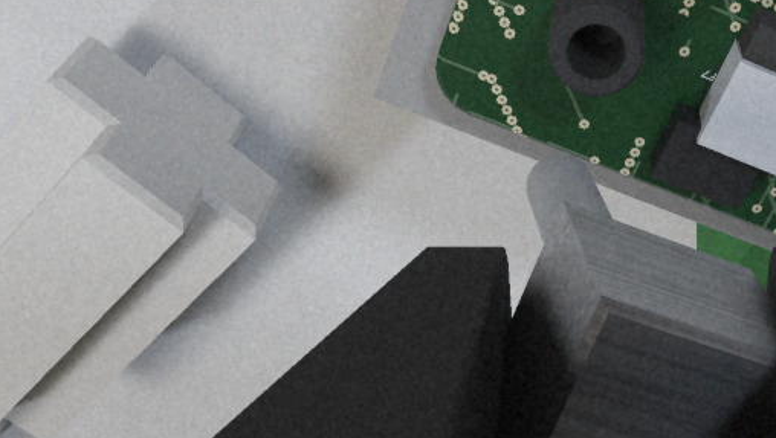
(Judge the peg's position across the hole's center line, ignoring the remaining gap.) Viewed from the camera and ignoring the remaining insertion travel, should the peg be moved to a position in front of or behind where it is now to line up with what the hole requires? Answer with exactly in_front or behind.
in_front
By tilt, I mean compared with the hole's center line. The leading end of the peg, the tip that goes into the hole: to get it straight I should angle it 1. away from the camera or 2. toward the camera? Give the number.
2
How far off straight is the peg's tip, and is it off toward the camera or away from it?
10.4°, away from the camera
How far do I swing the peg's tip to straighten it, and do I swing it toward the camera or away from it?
10.4°, toward the camera
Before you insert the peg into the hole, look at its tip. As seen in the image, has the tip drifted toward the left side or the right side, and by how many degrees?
The left side, 9.8 degrees
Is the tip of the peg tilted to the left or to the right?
The tip is tilted to the left.
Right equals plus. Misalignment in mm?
-2 mm
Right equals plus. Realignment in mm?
2 mm
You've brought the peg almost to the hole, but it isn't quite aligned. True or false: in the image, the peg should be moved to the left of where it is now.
False
